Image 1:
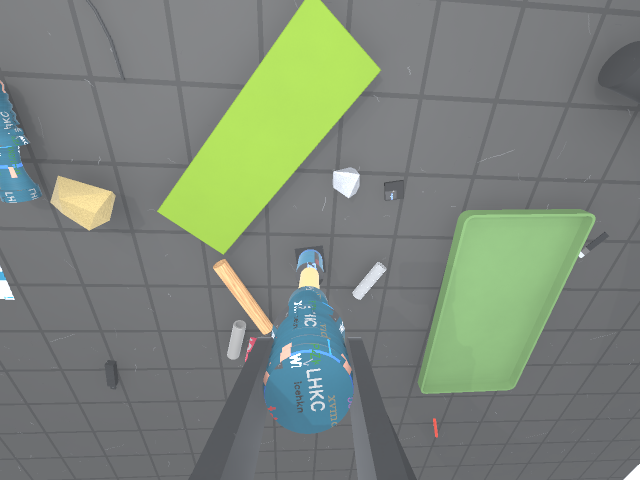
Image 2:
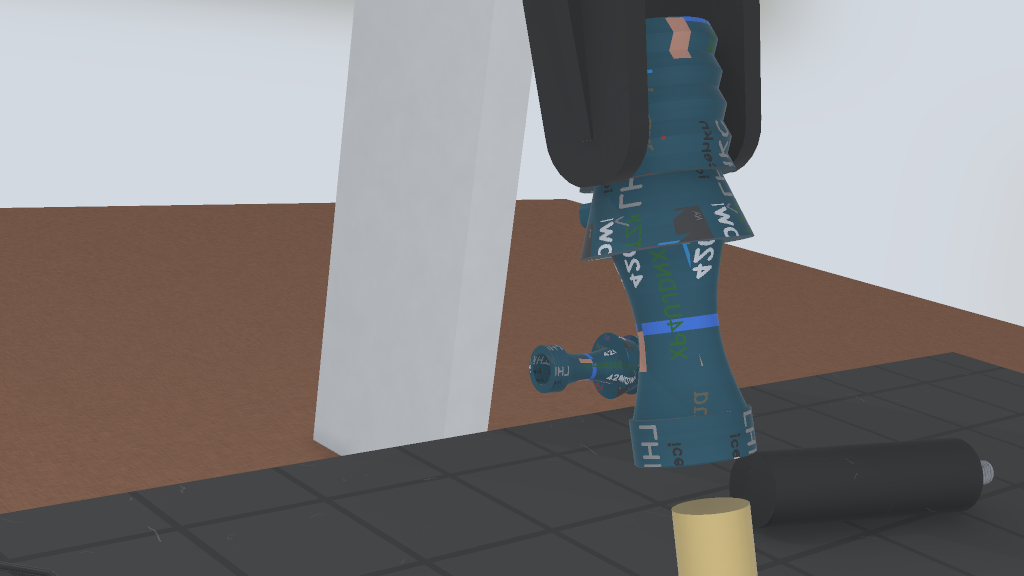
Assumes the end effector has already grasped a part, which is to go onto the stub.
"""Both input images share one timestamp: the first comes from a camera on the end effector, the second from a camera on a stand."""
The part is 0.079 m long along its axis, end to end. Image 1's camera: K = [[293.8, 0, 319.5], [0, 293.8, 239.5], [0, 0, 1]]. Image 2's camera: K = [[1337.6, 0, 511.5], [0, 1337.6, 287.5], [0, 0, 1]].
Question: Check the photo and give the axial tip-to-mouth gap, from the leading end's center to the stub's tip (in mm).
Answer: 8.7

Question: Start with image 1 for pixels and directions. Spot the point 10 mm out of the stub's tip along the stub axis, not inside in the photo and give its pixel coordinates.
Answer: (307, 309)

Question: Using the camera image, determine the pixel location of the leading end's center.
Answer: (308, 304)

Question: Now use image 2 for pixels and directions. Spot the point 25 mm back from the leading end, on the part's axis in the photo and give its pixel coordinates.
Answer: (677, 323)

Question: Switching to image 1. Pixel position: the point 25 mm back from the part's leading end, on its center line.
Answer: (308, 322)

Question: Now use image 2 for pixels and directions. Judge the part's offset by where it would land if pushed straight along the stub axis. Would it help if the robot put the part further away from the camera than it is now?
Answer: No

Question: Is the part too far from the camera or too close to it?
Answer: Too far from the camera, by 1.6 mm.

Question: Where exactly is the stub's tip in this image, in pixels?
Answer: (710, 505)

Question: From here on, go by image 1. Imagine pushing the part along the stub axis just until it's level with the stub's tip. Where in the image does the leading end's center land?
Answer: (308, 299)

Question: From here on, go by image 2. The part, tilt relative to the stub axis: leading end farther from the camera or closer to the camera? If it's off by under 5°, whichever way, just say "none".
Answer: none

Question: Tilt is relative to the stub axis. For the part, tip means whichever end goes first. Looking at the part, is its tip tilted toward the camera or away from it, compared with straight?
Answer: toward

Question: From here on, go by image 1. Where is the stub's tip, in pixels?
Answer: (308, 302)

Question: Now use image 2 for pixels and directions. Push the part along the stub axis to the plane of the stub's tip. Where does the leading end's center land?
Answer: (700, 504)

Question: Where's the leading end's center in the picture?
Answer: (695, 458)

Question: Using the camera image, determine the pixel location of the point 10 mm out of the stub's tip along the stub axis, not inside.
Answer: (704, 451)

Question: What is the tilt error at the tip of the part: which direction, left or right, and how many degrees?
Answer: Right, 2°

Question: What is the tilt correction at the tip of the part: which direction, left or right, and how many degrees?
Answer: Left, 2°
